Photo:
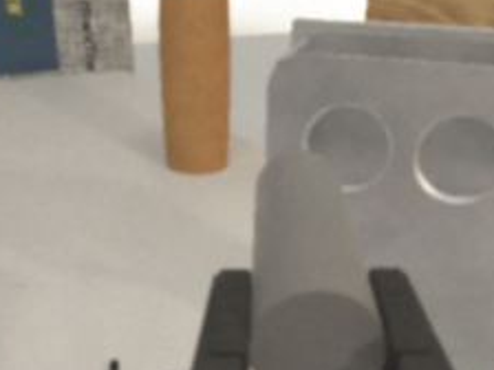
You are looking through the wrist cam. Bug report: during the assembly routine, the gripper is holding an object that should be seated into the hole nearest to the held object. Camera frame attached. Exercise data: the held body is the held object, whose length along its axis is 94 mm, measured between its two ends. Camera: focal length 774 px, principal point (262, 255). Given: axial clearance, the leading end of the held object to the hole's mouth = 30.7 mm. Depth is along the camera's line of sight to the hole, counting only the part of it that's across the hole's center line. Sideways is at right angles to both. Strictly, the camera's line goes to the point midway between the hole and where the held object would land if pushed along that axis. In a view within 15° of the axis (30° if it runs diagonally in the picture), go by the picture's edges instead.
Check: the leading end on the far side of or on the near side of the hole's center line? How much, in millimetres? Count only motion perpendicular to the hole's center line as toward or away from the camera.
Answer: Far side, 8.9 mm
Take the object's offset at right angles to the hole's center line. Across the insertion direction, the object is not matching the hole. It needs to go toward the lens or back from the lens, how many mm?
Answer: Toward the lens, 8.9 mm.
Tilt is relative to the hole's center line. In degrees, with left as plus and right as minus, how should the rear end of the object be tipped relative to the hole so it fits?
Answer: +12.0°
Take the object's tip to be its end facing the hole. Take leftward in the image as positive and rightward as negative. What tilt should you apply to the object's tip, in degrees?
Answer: -12.0°
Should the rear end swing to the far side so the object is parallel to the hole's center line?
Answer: Yes
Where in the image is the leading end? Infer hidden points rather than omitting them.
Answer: (298, 192)
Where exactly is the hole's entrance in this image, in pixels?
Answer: (346, 148)
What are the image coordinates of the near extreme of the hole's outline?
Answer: (367, 113)
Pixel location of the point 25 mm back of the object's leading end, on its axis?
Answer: (302, 221)
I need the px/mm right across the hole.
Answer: 3.0
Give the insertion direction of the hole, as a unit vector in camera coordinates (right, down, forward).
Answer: [0.25, -0.42, 0.87]
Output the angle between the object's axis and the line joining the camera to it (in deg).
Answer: 19.2°
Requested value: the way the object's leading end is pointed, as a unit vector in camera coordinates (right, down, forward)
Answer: [0.00, -0.40, 0.91]
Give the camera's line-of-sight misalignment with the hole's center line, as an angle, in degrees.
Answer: 19.3°
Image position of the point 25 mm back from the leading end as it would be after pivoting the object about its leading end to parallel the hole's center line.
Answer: (279, 223)
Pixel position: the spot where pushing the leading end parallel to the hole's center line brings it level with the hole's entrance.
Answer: (317, 160)
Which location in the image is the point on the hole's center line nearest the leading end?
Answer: (330, 178)
